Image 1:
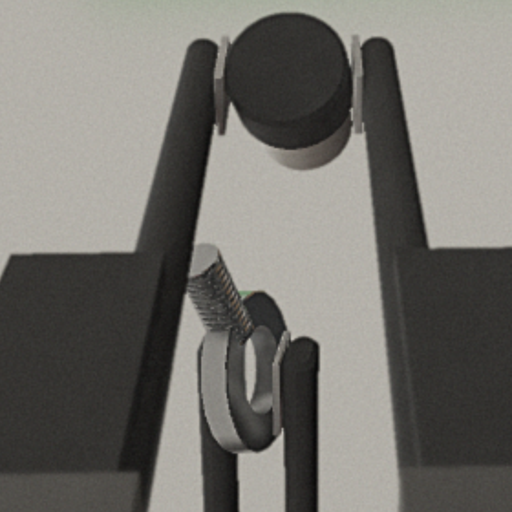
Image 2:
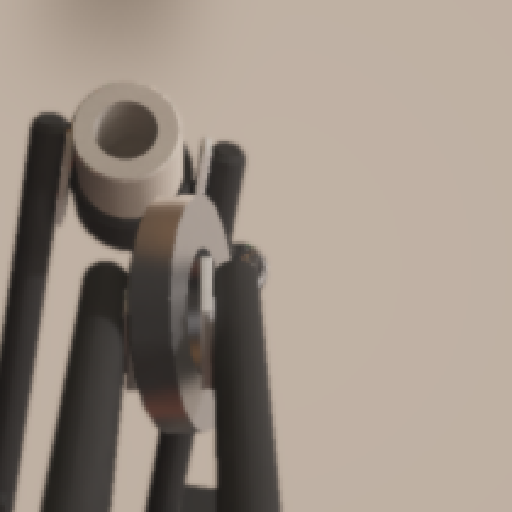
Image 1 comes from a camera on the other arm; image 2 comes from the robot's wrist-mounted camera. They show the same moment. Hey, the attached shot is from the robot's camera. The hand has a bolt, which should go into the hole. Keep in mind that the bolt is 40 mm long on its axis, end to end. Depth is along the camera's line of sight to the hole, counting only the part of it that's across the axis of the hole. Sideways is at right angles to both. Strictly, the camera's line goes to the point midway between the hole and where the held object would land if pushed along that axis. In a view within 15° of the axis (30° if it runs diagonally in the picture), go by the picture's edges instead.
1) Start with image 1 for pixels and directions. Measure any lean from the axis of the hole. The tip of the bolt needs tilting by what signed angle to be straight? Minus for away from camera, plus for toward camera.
+34°
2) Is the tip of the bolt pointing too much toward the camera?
No
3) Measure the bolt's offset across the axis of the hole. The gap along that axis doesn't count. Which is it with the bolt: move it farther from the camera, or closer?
Move it farther from the camera, 9 mm.
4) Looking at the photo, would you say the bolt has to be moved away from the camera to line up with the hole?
Yes
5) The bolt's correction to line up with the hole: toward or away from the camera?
Away
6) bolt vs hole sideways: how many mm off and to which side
26 mm, left
